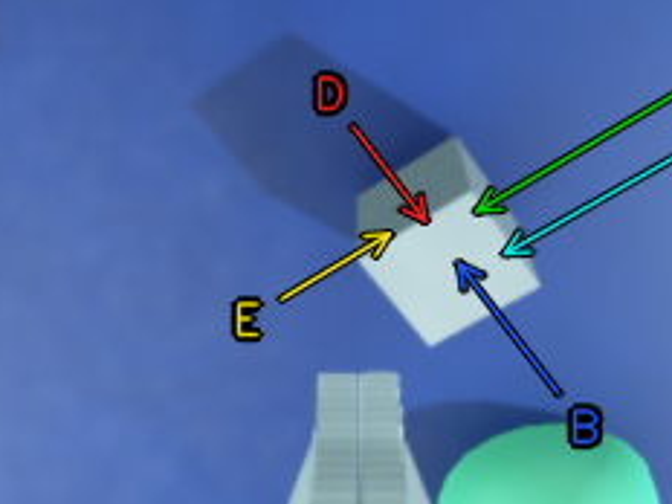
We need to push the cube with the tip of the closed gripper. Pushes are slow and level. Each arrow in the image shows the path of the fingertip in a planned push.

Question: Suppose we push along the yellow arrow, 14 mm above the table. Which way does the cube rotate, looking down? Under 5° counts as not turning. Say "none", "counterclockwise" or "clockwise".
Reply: clockwise
